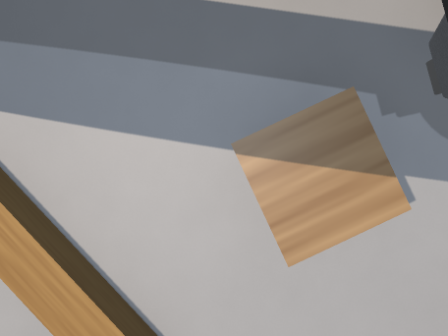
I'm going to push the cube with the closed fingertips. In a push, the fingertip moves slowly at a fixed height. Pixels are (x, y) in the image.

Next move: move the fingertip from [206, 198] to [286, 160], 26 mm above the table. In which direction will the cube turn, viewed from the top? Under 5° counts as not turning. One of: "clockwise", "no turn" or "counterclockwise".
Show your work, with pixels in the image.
In the image, it goes mostly right.
The center of mass is at [316, 170].
The push's line passes above the center of mass.
Pushing right, above the center of mass, turns it clockwise.
Answer: clockwise
